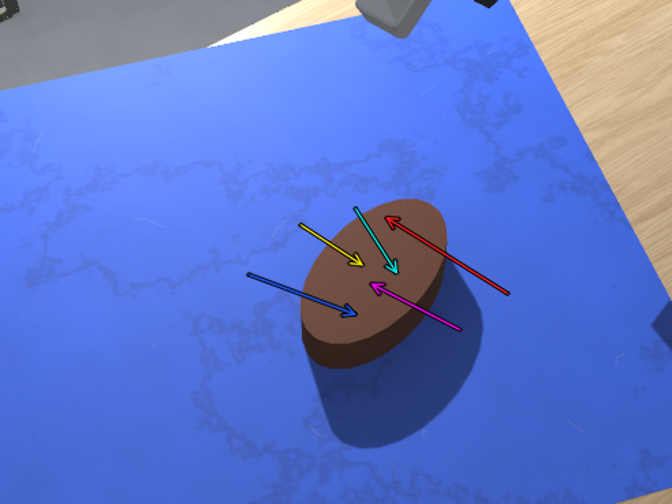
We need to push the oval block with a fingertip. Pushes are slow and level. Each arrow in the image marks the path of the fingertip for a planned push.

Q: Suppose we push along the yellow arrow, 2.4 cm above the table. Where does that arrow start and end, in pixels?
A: From [300, 224] to [361, 264]

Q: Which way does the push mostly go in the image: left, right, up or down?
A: right

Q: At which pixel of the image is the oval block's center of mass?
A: [375, 281]

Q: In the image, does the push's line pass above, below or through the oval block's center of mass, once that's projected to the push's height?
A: Through it

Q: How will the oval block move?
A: It slides along with almost no turn.
